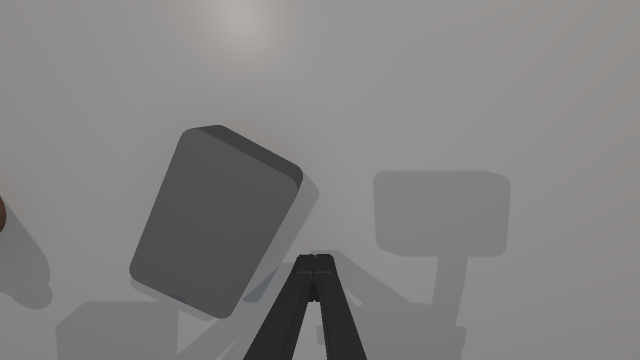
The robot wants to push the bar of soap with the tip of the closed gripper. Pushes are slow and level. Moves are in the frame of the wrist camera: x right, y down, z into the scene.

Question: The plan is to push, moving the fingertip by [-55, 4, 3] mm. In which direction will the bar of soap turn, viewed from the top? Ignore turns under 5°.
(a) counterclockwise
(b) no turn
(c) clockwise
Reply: c

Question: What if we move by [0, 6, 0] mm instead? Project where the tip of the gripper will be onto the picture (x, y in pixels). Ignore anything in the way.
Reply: [315, 278]

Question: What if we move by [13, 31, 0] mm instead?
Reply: [339, 322]

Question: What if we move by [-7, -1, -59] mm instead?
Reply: [292, 322]
